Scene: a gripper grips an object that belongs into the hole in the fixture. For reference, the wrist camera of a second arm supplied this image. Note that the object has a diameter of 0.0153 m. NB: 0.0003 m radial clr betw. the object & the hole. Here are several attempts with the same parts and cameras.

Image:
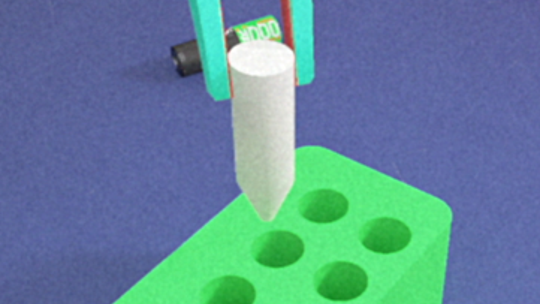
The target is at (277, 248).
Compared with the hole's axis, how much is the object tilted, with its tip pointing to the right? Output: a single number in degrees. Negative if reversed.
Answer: -4
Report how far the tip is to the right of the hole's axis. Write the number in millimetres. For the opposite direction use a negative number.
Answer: -2.2
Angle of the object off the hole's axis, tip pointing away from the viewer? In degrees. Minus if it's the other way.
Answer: -1

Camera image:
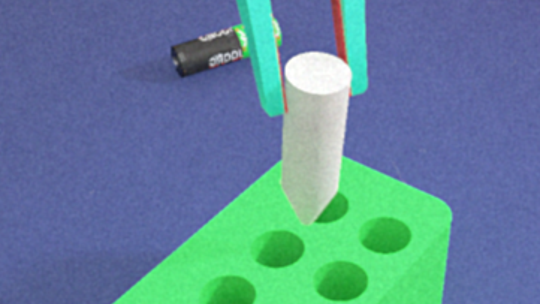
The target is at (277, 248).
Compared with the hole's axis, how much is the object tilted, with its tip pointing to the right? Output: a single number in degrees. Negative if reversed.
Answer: -6
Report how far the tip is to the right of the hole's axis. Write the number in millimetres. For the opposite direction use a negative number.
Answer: 8.8
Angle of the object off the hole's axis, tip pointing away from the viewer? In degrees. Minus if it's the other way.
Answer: 3

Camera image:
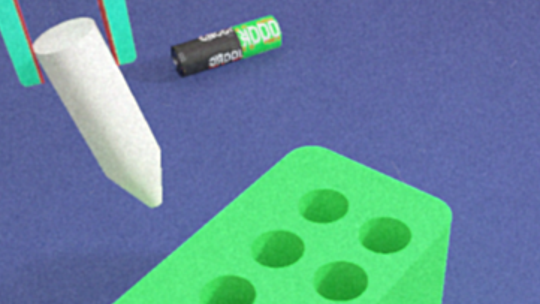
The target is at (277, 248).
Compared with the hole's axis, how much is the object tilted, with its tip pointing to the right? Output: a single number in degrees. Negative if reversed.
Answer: 14
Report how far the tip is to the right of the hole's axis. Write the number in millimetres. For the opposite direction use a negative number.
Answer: -31.3
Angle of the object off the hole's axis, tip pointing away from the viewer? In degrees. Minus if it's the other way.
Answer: -8

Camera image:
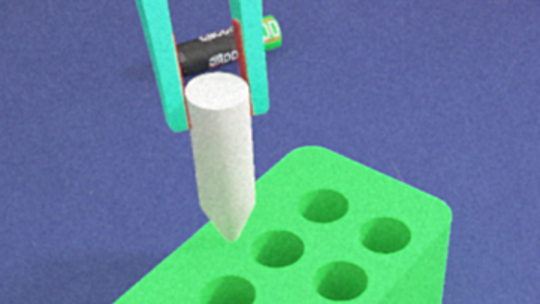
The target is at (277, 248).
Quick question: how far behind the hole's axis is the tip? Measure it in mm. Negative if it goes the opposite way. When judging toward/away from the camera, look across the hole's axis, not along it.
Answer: 4.8
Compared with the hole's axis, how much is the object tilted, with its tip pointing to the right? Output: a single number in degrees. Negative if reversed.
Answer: -3
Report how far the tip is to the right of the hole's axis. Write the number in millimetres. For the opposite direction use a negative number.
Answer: -12.9
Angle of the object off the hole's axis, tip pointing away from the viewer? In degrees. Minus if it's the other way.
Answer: 0

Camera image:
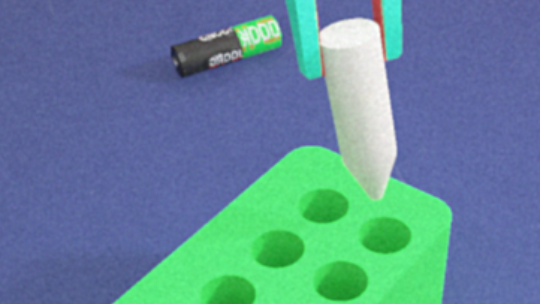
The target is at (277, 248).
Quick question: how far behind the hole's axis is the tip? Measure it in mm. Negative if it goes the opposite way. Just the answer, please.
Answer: 8.8
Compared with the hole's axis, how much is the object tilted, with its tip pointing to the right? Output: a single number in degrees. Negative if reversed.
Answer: 9
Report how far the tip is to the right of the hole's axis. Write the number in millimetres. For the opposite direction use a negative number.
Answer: 29.1
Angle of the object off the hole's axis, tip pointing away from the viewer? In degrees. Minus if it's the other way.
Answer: -7

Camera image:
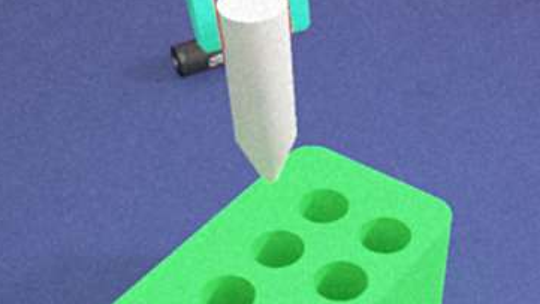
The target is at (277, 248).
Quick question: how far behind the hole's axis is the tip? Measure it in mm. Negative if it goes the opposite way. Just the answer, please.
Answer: 0.0
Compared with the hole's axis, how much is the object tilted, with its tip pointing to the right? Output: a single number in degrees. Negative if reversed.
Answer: 0
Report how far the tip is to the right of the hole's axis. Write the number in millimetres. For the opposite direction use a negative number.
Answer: 0.0
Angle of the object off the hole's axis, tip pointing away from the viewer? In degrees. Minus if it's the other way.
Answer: 0
